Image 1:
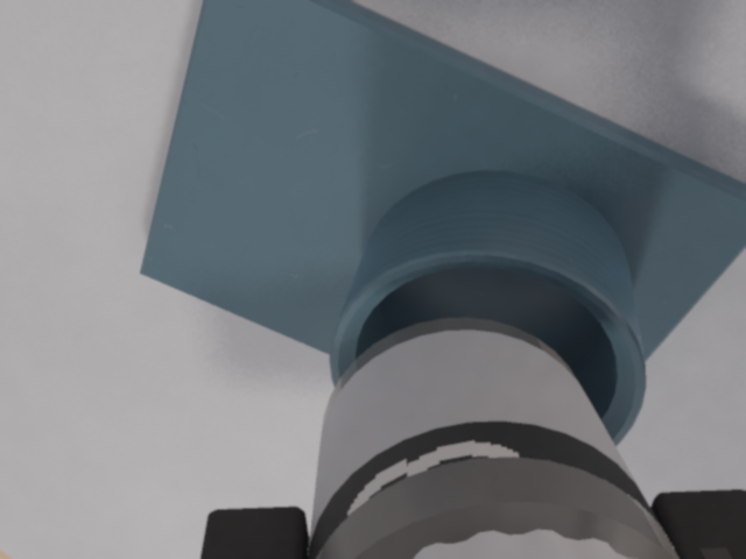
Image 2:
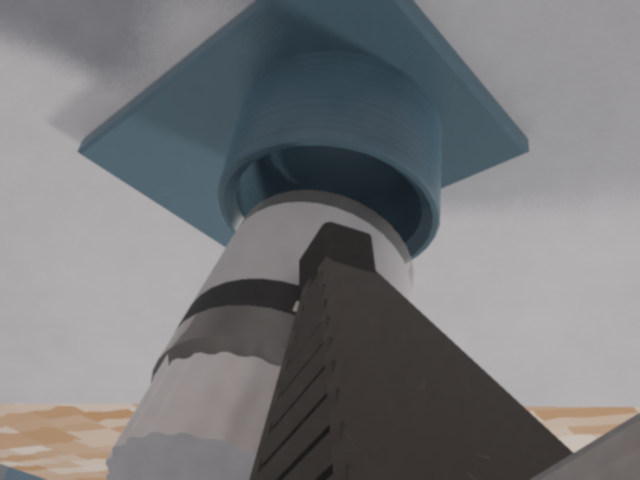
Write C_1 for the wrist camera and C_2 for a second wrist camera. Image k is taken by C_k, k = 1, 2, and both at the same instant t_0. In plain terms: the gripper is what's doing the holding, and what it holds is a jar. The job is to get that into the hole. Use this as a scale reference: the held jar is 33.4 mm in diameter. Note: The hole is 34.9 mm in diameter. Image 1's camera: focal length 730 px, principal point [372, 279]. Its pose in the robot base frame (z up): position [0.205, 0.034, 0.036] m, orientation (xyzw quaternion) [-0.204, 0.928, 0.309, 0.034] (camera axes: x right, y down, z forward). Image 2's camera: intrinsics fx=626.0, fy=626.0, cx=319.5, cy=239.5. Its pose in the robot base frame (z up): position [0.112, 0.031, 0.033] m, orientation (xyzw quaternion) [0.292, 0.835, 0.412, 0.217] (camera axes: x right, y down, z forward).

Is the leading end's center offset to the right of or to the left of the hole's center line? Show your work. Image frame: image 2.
Leading end at [325, 260], hole at [326, 218]
Gap along the axis ≈ 7.2 mm
Pushed straight in, it lands at [329, 229]
Its miss has a component of 4.3 px to the right
Scale that way ≈ 5.31 px/mm
Offset = 4.3 / 5.31 = 0.8 mm
Final answer: right
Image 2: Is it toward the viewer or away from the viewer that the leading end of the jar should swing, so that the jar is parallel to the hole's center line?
toward
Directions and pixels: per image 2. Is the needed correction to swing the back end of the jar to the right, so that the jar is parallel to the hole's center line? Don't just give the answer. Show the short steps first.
Leading end at [325, 260]
30 mm back along its center line: [274, 387]
If it were straight, that would be at [302, 420]
The difference has a component of 31.7 px to the left
At about 6.57 px/mm, that's 31.7 / 6.57 = 4.8 mm
Its back end leans asin(4.8 / 30) = 9° that way, so its leading end points to the right
Final answer: yes
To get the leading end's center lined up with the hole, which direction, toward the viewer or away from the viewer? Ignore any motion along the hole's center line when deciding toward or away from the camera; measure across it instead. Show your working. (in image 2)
Image 2: leading end at [325, 260], hole at [326, 218]
Image 1: leading end at [453, 431], hole at [480, 384]
Let g be the gap along the axis, d the offset away from image 2's camera, and s the offset to the right in image 2
s ≈ 0.8 mm
In image 2 it looks 7.8 mm out along the axis: 0.8 g + 0.6 d = 7.8
In image 1 it looks -2.8 mm across the axis (right is positive): -0.93 d + 0.37 s = -2.8
Solving: g = 7.3 mm, d = 3.3 mm
Final answer: toward
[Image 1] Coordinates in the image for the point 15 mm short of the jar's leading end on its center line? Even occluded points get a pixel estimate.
[469, 507]
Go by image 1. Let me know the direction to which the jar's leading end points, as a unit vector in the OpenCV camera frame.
[-0.01, -0.35, 0.94]
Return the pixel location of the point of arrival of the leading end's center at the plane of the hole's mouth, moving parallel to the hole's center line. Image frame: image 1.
[458, 392]
